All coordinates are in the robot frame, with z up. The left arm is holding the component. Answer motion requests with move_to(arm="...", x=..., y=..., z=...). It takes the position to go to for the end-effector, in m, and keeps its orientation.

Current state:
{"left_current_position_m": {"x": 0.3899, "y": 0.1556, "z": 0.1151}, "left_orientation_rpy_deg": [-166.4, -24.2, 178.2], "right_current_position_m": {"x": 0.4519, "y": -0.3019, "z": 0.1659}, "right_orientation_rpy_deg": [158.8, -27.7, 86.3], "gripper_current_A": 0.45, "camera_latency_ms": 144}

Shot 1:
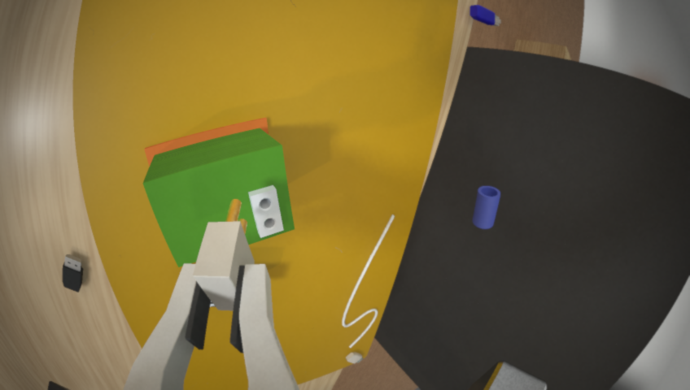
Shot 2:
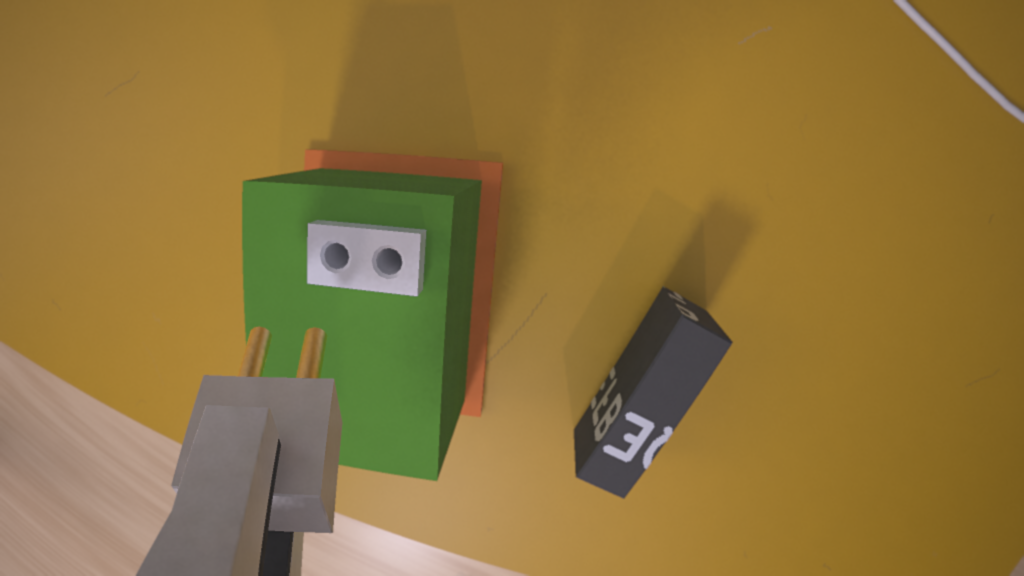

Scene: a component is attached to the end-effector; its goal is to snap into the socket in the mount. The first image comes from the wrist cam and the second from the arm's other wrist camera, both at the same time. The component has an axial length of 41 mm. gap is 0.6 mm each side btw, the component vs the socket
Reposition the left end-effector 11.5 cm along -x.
move_to(arm="left", x=0.2749, y=0.1556, z=0.1151)
